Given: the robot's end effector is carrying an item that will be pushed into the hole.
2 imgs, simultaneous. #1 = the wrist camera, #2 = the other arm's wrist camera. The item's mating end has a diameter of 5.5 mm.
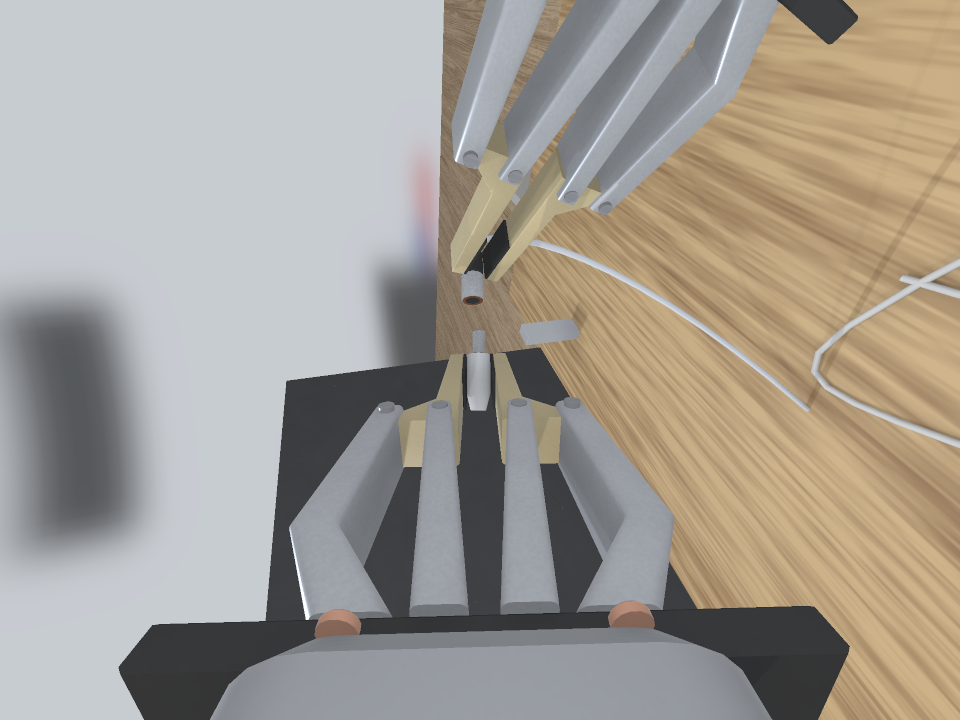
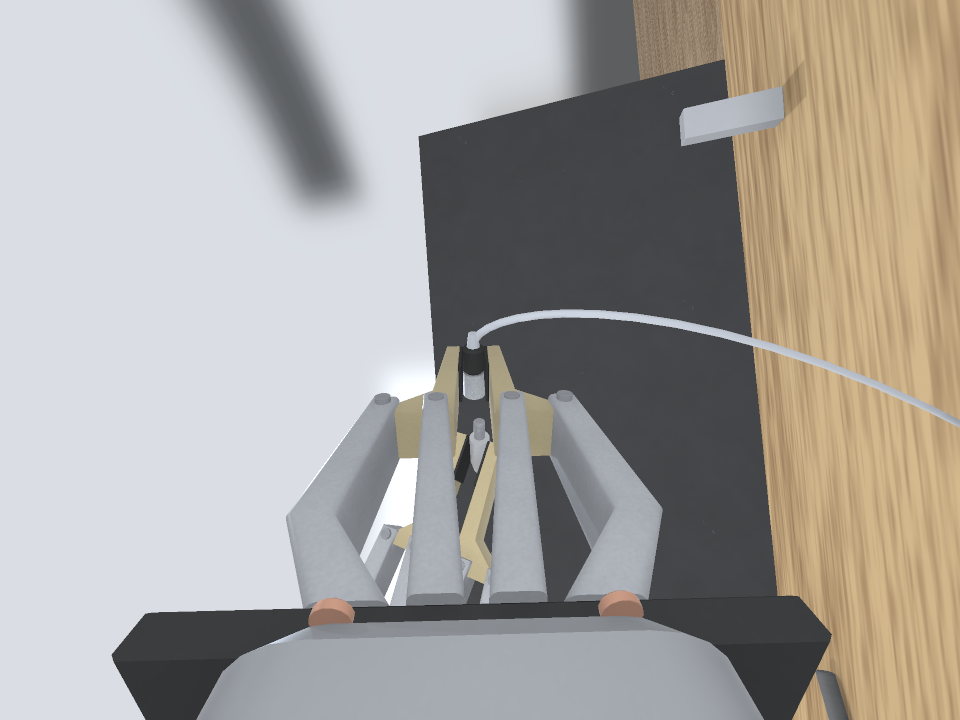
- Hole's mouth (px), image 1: (472, 300)
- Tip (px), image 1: (479, 330)
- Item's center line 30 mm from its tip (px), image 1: (478, 400)
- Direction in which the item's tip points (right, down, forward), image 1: [0.01, -0.98, 0.21]
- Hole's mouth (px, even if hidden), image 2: (474, 393)
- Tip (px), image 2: (479, 420)
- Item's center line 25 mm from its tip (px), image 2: (480, 457)
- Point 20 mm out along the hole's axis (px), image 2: (475, 428)
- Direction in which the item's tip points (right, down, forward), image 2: [-0.02, -0.82, -0.57]
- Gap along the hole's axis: 14.2 mm
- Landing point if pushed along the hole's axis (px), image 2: (478, 395)
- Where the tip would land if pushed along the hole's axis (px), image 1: (478, 299)
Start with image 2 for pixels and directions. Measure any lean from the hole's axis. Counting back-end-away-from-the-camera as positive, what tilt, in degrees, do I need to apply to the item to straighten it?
-5 degrees
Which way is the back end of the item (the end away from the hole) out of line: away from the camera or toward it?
Away from the camera
